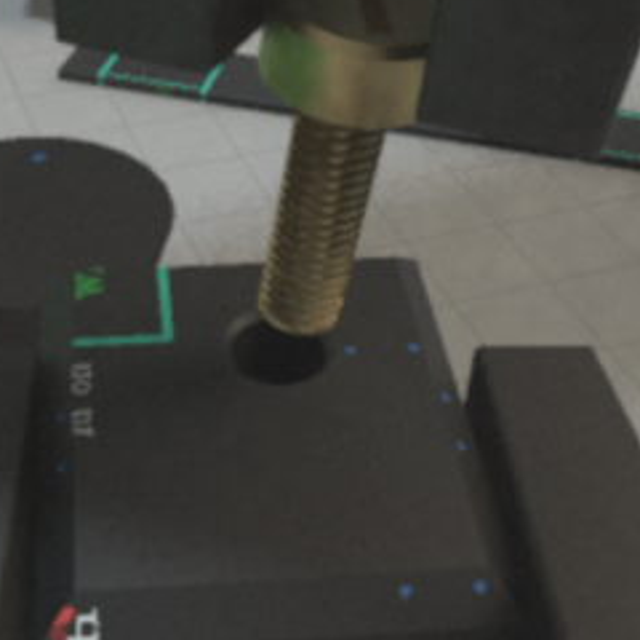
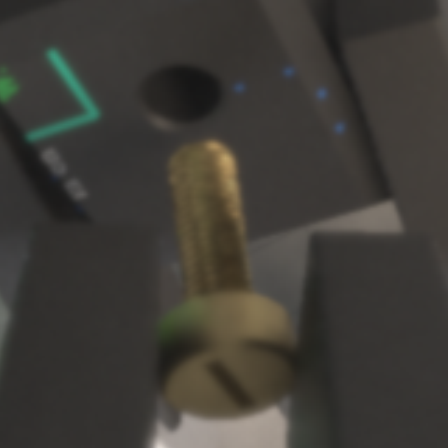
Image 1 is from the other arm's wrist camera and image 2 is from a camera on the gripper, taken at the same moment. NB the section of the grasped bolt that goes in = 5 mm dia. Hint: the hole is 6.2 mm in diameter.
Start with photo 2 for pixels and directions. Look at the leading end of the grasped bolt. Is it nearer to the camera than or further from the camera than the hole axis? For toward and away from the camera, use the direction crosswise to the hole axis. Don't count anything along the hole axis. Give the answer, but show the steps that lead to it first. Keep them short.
Photo 2: leading end at [201, 163], hole at [181, 98]
Photo 1: leading end at [298, 307], hole at [277, 345]
Let g be the gap along the axis, d the offset away from photo 2's camera, and s the offset to the right in photo 2
s ≈ 1.6 mm
In photo 2 it looks 4.8 mm out along the axis: 0.68 g + 0.73 d - 0.01 s = 4.8
In photo 1 it looks 2.3 mm out along the axis: 0.73 g - 0.66 d - 0.18 s = 2.3
Solving: g = 5.2 mm, d = 1.8 mm
=> further
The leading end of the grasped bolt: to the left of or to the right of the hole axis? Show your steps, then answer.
Leading end at [201, 163], hole at [181, 98]
Gap along the axis ≈ 5.2 mm
Pushed straight in, it lands at [201, 116]
Its miss has a component of 20.2 px to the right
Scale that way ≈ 12.77 px/mm
Offset = 20.2 / 12.77 = 1.6 mm
=> right
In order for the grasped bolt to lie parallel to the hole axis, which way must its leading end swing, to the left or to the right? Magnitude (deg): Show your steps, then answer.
Leading end at [201, 163]
20 mm back along its center line: [229, 380]
If it were straight, that would be at [199, 381]
The difference has a component of 30.9 px to the right
At about 15.11 px/mm, that's 30.9 / 15.11 = 2.0 mm
Its back end leans asin(2.0 / 20) = 6° that way, so its leading end points to the left
=> right, 6 degrees
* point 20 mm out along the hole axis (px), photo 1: [299, 64]
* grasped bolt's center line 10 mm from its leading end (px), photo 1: [329, 172]
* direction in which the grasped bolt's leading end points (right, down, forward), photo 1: [-0.10, 0.67, 0.73]
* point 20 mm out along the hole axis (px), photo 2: [176, 302]
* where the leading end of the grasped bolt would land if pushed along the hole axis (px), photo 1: [292, 370]
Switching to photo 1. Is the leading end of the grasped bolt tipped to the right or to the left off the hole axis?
left
